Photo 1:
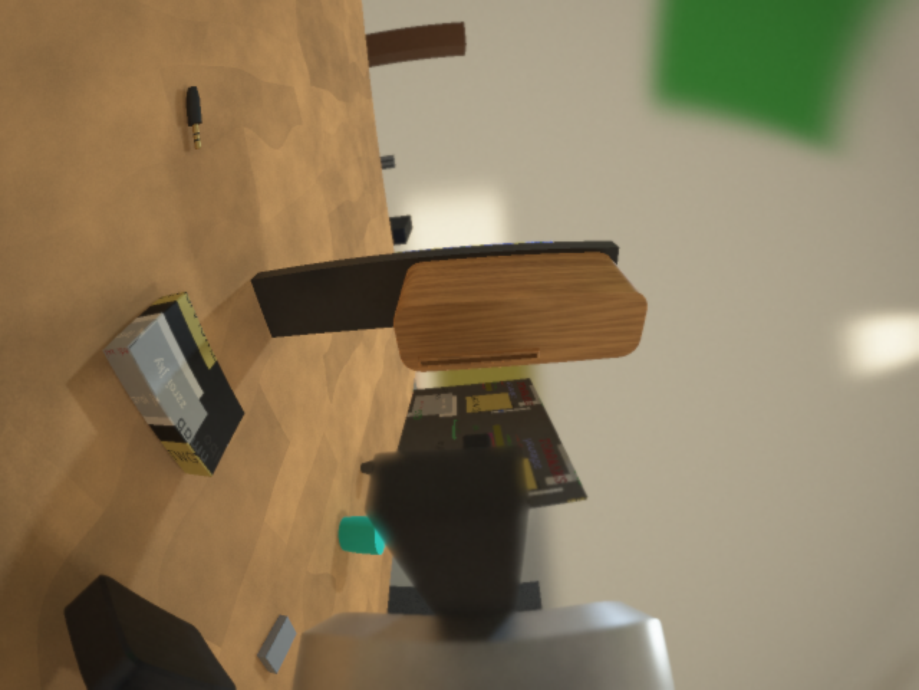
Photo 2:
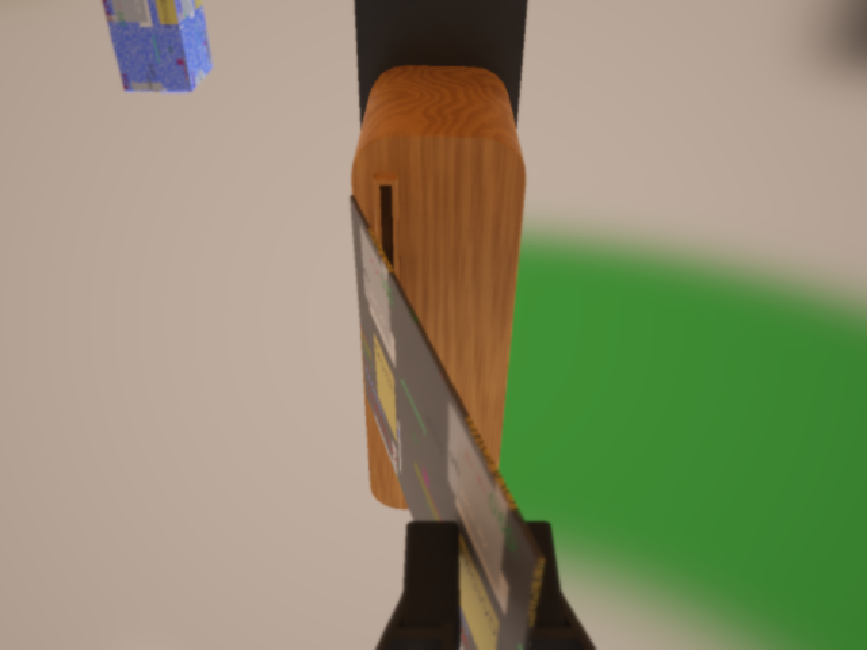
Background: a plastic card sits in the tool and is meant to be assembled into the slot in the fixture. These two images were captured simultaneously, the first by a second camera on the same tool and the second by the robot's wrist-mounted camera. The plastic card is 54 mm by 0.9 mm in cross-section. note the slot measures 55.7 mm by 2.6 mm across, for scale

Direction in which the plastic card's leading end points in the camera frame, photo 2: [-0.33, -0.58, 0.75]
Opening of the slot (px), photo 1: [479, 359]
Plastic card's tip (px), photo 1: [471, 384]
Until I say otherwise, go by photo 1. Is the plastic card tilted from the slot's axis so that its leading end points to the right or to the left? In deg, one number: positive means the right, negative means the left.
-1.4
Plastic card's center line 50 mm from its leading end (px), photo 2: [432, 473]
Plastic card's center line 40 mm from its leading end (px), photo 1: [475, 426]
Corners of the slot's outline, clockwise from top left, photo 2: [379, 184], [391, 184], [396, 381], [386, 381]
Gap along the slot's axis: 11.1 mm
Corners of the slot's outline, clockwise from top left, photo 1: [420, 361], [537, 353], [537, 357], [421, 365]
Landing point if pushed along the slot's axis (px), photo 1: [471, 369]
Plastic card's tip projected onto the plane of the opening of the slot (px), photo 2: [364, 277]
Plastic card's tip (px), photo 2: [360, 304]
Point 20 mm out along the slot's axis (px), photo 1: [481, 388]
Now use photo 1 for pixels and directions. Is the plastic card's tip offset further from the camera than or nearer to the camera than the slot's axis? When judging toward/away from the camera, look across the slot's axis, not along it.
Further
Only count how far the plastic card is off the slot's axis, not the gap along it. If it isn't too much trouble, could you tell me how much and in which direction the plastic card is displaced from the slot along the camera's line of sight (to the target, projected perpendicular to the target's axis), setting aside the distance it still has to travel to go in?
5.6 mm away from the camera
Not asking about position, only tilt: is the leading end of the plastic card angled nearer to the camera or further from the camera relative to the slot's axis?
Further
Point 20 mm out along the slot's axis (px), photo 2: [383, 344]
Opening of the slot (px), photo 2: [388, 292]
